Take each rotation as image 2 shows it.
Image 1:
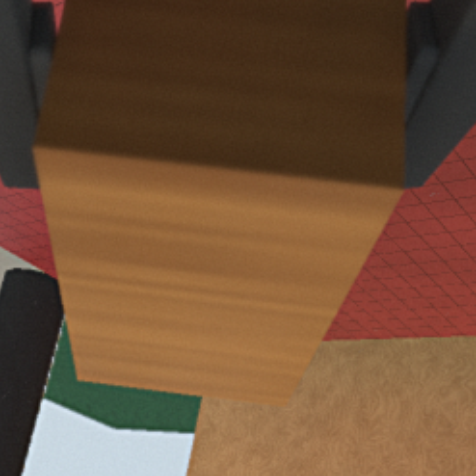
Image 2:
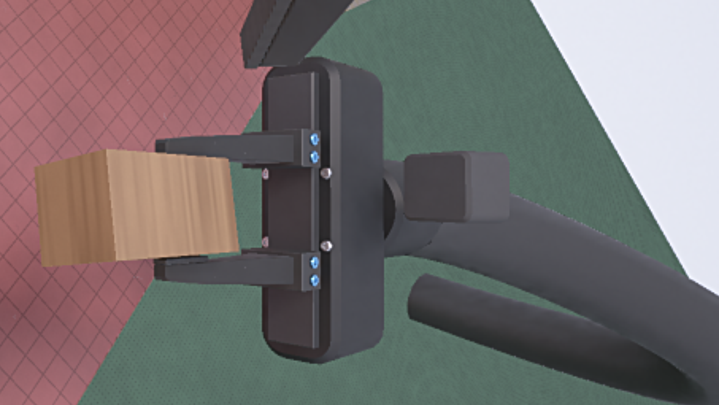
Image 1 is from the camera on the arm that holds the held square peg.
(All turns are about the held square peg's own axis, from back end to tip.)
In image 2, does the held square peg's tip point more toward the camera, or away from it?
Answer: Toward

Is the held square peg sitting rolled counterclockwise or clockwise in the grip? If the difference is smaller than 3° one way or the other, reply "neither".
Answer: Counterclockwise

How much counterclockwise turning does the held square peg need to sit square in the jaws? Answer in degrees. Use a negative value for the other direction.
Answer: -8
